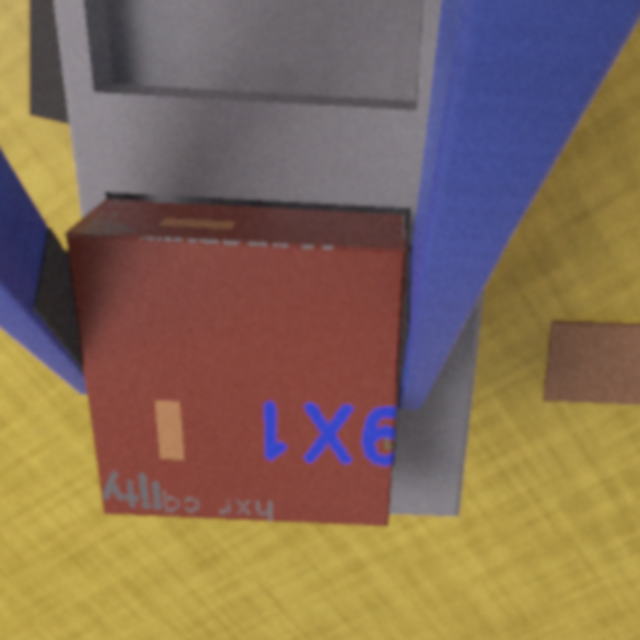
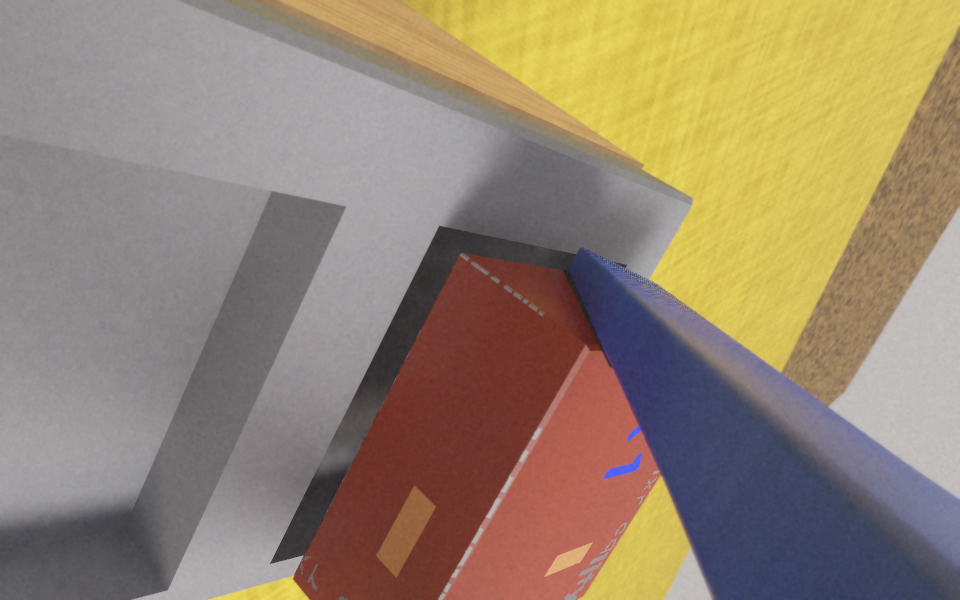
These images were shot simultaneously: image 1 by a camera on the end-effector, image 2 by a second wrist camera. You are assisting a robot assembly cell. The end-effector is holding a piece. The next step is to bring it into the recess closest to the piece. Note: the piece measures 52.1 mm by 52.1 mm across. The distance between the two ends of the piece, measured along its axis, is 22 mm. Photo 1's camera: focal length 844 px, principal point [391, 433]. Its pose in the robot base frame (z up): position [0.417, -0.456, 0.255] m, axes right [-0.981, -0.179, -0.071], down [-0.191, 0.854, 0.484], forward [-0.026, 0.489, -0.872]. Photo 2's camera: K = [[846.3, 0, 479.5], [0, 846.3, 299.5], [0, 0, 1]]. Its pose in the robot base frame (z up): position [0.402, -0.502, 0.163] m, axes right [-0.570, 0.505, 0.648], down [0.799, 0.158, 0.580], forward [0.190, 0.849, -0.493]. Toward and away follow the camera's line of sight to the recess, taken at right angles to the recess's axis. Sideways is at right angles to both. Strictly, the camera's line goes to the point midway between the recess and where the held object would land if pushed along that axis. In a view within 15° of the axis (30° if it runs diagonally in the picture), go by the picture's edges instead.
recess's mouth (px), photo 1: [261, 340]
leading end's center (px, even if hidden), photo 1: [259, 344]
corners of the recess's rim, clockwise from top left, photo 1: [104, 191], [410, 207], [394, 466], [134, 455]
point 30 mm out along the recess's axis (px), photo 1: [237, 412]
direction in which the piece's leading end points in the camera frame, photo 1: [0.00, -0.49, 0.87]
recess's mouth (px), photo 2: [468, 397]
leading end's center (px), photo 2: [482, 412]
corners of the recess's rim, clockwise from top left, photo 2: [439, 225], [627, 264], [487, 507], [269, 564]
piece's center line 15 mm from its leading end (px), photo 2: [552, 473]
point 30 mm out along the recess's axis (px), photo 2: [612, 520]
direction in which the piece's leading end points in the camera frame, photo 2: [-0.68, -0.52, 0.51]
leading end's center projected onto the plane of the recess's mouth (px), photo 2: [464, 397]
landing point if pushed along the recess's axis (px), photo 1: [261, 335]
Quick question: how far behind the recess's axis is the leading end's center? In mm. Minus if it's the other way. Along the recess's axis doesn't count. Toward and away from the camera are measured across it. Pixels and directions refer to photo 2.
-1.0
